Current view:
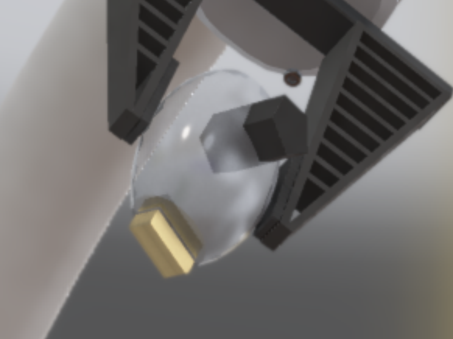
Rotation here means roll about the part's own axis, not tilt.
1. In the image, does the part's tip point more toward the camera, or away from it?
toward
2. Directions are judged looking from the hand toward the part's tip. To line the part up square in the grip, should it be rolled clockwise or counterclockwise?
clockwise
